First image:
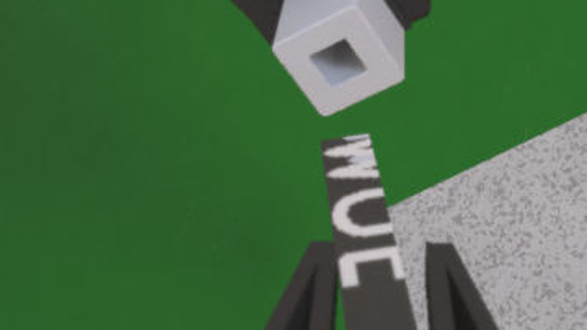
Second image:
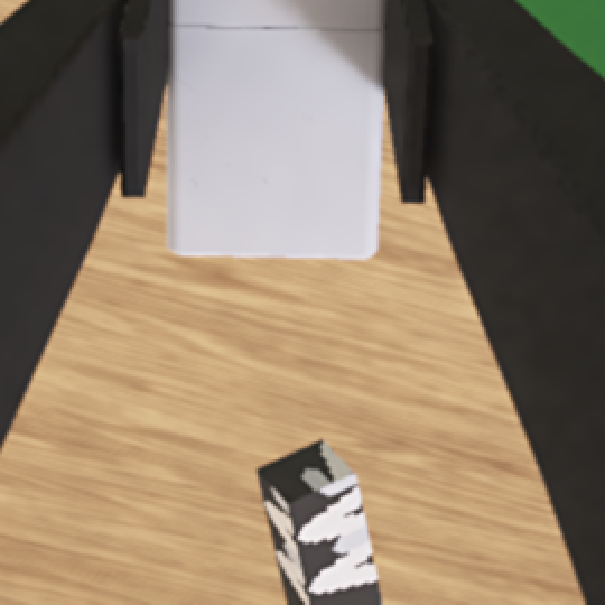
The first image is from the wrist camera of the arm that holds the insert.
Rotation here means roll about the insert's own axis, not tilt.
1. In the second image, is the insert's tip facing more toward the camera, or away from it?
Toward
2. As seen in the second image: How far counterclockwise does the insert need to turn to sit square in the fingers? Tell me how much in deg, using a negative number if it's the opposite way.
6
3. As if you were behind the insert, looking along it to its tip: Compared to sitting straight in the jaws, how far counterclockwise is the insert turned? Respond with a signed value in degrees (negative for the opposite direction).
6
